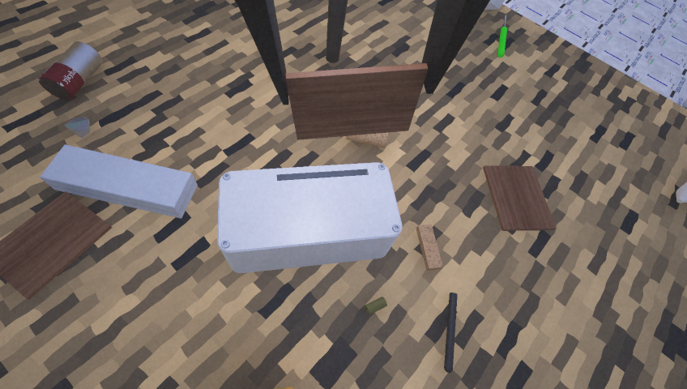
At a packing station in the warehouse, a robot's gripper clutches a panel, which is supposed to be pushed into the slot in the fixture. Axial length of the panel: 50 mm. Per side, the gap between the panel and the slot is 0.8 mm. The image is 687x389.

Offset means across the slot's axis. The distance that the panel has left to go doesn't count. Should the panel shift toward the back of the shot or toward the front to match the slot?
Toward the back
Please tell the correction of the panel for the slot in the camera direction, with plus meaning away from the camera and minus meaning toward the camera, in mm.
+3.2 mm
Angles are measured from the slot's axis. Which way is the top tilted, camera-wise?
Toward the camera.
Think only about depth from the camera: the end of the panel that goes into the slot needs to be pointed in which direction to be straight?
Toward the camera
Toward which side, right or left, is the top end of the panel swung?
left
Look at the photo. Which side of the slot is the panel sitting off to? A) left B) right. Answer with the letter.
B
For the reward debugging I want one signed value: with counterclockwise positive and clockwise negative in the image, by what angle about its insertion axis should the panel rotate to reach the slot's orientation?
1.8°
